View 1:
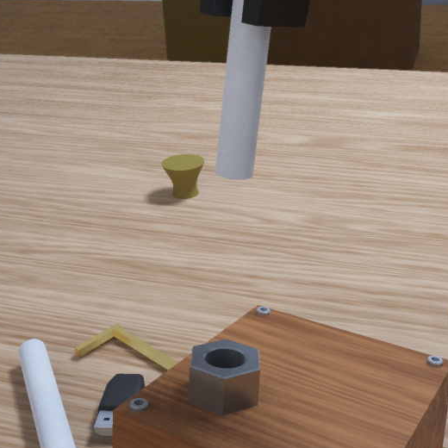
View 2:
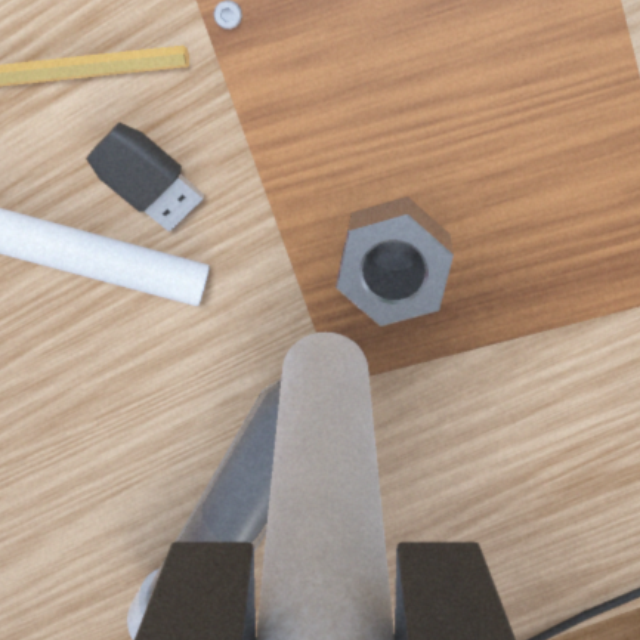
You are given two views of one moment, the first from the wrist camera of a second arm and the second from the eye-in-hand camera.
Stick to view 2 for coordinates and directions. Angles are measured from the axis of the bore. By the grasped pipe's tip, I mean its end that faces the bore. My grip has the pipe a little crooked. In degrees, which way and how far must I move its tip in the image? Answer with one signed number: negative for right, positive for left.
-5.2°

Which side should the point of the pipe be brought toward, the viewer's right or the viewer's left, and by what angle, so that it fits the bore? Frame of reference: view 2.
The viewer's right, 5.2°

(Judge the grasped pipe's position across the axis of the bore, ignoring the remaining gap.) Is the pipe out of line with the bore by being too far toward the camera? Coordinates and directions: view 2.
Yes

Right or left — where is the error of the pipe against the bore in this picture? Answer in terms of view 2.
Left

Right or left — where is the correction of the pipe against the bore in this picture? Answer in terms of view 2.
Right

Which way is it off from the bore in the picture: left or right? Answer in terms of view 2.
Left
